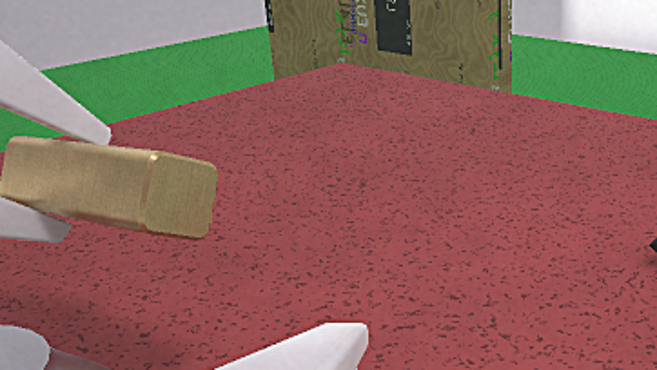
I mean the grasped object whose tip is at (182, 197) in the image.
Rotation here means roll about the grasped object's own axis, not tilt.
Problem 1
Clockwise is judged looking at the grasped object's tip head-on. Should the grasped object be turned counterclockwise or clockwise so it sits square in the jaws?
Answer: Clockwise
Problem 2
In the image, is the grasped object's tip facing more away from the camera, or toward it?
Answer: Toward
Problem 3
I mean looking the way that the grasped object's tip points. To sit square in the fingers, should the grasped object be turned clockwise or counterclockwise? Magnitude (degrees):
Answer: Counterclockwise, 14°
